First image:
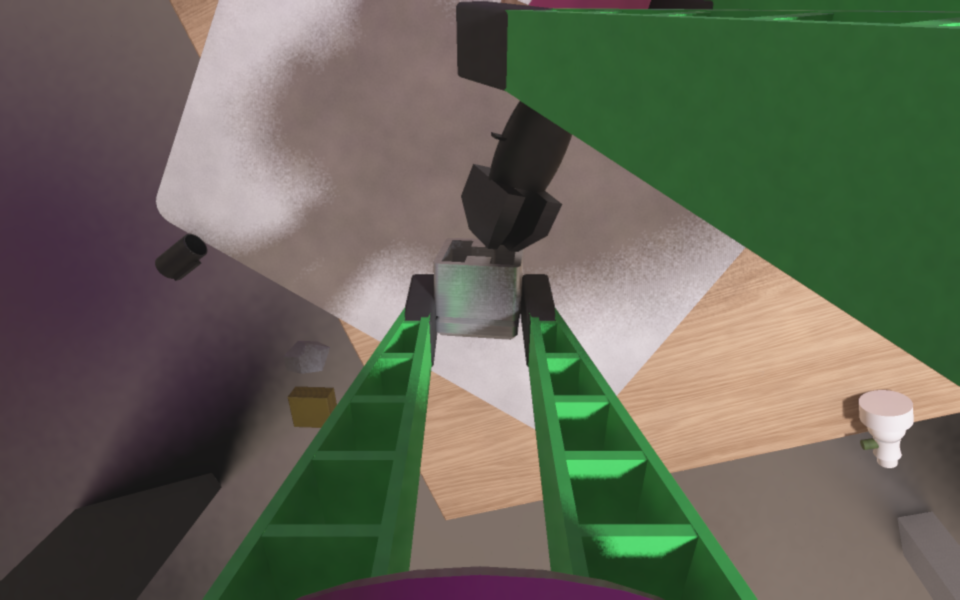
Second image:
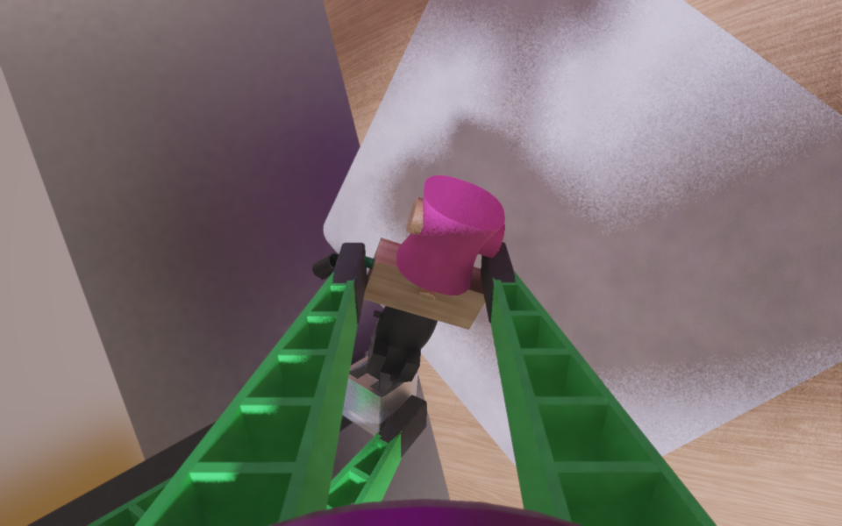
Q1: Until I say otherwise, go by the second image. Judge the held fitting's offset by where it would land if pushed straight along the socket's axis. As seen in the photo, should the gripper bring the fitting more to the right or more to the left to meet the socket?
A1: It should bring it more to the left.

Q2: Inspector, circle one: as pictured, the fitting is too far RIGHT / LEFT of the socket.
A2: Right

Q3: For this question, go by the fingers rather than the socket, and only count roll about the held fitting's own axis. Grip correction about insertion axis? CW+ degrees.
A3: -3°

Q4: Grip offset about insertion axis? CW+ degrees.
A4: +3°

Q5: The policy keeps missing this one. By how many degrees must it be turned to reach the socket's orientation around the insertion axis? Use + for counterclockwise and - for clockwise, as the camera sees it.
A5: -38°

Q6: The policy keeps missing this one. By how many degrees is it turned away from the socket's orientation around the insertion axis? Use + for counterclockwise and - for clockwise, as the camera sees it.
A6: 38°

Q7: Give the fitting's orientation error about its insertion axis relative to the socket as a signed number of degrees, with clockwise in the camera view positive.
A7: -38°

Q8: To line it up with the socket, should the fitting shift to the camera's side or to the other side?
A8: the other side

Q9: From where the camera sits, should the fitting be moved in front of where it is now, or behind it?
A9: behind

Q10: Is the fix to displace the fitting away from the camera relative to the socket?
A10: Yes

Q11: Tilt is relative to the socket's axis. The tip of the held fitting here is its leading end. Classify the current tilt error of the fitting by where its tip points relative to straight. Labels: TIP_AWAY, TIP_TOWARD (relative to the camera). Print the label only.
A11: TIP_AWAY

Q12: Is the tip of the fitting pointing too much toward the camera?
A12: No

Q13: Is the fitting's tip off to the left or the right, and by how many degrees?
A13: The left, 14°

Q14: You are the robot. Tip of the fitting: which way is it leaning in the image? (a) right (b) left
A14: b

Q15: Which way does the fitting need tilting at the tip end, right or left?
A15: Right
